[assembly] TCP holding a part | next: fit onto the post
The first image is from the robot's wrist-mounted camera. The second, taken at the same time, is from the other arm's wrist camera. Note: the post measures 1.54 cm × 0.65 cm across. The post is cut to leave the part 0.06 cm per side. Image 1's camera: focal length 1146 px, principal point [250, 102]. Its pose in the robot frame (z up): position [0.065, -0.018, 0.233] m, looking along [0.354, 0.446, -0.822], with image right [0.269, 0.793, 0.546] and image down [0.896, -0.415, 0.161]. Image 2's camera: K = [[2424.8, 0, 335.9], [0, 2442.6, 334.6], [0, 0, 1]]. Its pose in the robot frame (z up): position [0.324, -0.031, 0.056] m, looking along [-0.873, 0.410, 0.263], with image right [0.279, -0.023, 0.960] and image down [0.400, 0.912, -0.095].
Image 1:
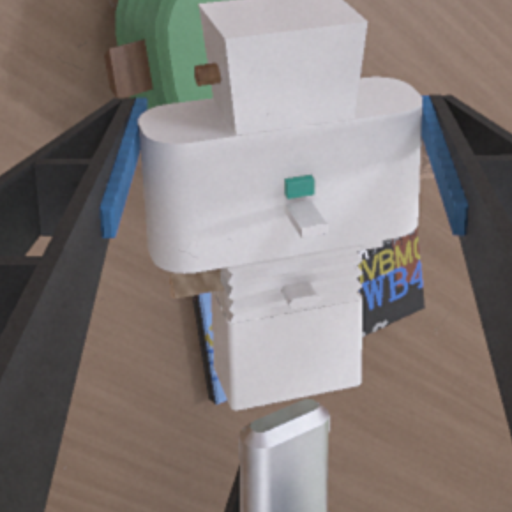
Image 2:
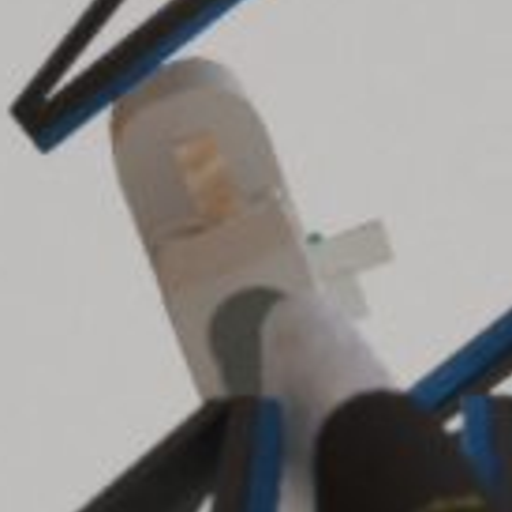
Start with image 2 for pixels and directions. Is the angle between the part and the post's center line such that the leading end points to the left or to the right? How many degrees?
Left, 1°
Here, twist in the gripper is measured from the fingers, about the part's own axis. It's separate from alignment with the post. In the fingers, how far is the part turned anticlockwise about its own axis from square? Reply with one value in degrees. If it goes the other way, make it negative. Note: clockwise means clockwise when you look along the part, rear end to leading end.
17
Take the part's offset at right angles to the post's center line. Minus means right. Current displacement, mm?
1.2 mm
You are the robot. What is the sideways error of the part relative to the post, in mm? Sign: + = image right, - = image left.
-1.2 mm
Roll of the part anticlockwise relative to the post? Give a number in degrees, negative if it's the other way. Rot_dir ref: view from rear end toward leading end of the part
-18
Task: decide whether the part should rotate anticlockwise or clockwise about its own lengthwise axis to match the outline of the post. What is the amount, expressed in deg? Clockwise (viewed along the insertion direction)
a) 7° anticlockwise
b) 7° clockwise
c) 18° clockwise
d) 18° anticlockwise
d
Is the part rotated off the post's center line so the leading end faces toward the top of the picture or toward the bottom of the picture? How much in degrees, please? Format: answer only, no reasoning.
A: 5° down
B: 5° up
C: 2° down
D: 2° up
C
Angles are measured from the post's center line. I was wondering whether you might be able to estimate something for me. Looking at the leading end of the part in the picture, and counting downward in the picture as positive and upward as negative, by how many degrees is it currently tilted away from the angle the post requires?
+2°
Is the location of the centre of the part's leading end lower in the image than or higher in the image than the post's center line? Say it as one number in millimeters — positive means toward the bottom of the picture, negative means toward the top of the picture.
1.3
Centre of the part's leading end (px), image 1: [286, 376]
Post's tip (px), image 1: [284, 415]
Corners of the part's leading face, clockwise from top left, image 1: [212, 367], [336, 343], [362, 386], [231, 412]
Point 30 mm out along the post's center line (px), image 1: [285, 241]
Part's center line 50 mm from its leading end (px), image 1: [281, 72]
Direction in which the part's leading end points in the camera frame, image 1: [0.03, 0.92, 0.40]
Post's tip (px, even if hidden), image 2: [305, 391]
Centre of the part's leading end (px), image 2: [279, 391]
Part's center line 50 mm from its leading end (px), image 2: [231, 253]
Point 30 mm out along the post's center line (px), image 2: [260, 311]
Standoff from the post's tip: 5.8 mm
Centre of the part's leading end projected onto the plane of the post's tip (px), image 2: [288, 409]
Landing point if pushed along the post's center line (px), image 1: [286, 408]
